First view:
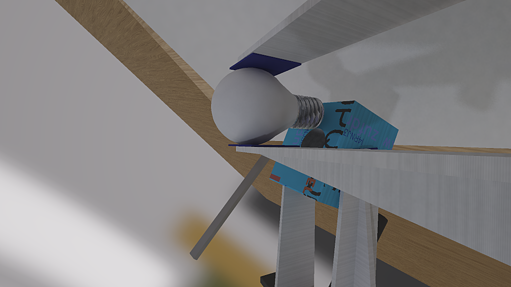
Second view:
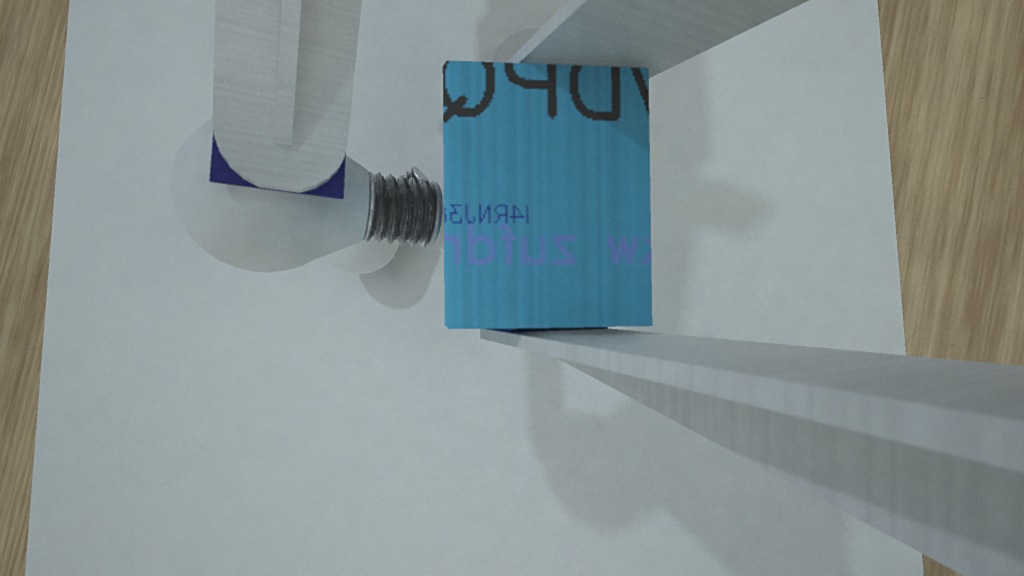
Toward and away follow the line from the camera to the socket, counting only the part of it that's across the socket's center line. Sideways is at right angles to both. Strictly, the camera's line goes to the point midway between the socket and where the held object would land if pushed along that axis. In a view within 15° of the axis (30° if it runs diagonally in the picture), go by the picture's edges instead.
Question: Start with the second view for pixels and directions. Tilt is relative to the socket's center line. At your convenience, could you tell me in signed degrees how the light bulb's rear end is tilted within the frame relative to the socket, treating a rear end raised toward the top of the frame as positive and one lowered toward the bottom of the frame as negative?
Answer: +7°

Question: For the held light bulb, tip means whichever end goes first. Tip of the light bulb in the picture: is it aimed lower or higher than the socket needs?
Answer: lower

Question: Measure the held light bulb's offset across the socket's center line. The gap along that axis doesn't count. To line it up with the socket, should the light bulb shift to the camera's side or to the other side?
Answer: the camera's side

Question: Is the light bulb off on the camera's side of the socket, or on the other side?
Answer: the other side

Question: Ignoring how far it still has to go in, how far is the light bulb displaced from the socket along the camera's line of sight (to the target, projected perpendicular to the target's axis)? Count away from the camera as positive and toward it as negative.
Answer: +15 mm

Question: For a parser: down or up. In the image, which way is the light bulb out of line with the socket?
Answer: down

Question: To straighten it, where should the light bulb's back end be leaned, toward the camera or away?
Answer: It should be leaned away from the camera.

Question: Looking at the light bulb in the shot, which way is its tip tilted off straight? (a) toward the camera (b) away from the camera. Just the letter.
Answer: b

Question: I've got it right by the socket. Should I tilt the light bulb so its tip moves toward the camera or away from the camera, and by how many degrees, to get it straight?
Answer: Tip toward the camera, 19°
